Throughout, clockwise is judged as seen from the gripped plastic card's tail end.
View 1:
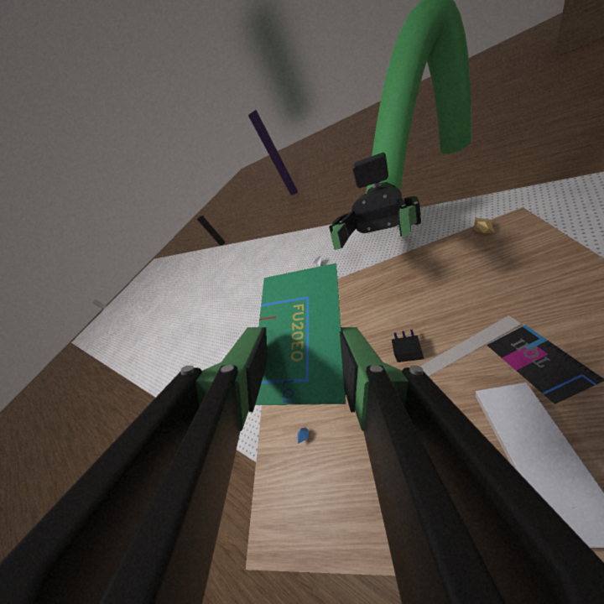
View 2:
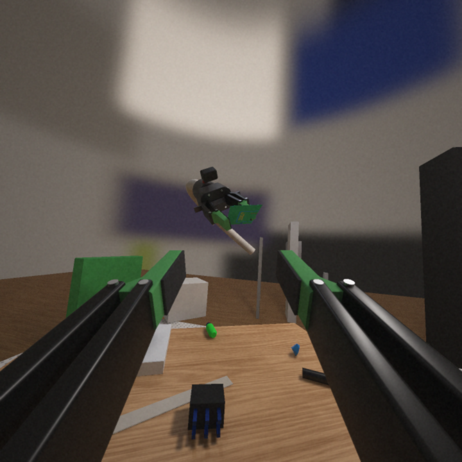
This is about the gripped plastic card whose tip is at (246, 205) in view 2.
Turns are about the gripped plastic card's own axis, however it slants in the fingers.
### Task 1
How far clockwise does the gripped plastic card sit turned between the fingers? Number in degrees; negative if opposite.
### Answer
-20
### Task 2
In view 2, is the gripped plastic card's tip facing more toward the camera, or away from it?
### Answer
Toward
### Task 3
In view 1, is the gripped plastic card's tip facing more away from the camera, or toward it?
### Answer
Away
